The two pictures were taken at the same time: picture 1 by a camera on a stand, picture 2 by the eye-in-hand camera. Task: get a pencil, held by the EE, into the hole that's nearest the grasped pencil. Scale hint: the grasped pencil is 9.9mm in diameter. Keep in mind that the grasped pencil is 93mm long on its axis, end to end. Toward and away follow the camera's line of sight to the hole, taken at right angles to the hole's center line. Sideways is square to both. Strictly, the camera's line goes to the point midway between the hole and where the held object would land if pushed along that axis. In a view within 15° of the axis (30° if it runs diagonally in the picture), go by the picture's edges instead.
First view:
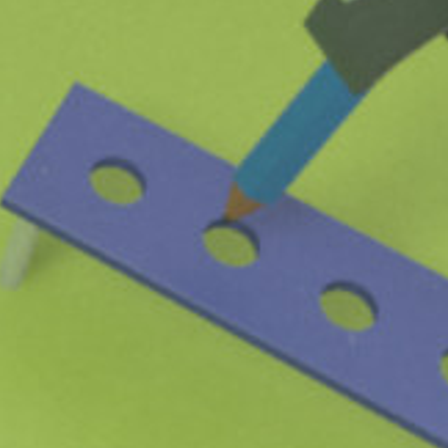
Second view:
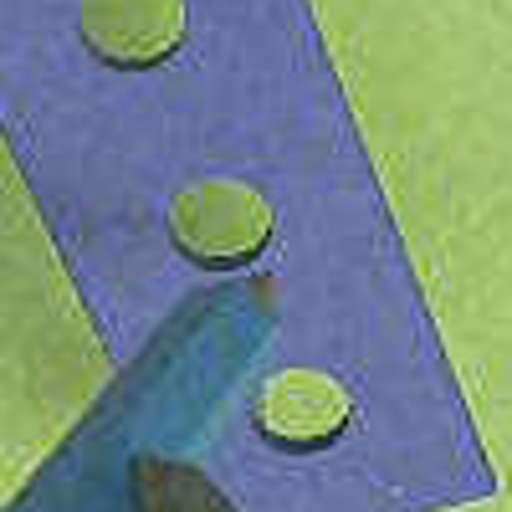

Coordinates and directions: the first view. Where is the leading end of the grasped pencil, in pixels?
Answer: (223, 223)
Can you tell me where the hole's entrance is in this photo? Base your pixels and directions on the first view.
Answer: (231, 241)
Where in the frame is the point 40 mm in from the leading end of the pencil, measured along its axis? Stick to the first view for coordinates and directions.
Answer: (333, 91)
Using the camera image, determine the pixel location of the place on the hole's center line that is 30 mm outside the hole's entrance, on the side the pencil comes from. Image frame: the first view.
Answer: (272, 152)
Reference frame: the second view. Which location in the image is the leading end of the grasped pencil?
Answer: (268, 276)
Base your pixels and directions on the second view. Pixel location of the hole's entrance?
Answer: (218, 225)
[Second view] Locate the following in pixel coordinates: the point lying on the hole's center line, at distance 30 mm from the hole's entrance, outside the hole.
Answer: (205, 373)
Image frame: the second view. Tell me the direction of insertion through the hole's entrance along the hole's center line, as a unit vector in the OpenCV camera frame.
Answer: [0.16, -0.48, 0.86]
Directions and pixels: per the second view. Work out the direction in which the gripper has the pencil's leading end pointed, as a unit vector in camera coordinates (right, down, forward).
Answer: [0.41, -0.38, 0.83]
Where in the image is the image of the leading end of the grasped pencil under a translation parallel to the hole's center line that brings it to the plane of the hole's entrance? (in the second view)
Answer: (270, 230)
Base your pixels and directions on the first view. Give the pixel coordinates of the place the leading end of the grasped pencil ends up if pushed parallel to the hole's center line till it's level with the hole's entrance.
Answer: (210, 253)
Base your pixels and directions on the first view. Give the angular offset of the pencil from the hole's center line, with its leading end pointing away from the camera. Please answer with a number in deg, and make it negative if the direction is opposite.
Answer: -11
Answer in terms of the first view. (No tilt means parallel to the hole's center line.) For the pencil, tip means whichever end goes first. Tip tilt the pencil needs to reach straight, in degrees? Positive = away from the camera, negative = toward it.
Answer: +11°
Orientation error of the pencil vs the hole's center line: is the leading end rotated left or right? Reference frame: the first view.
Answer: left
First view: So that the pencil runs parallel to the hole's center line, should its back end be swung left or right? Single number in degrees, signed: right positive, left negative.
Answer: -11
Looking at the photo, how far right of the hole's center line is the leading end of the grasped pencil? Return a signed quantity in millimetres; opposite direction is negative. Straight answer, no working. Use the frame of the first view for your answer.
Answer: -2.6
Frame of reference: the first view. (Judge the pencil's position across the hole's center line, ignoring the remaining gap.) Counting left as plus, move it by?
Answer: -2.6 mm
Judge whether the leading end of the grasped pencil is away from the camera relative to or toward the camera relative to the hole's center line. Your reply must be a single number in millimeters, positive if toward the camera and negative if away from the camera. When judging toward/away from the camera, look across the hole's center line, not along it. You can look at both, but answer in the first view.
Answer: 4.3
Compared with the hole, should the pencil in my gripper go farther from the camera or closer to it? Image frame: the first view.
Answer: It should go farther from the camera.
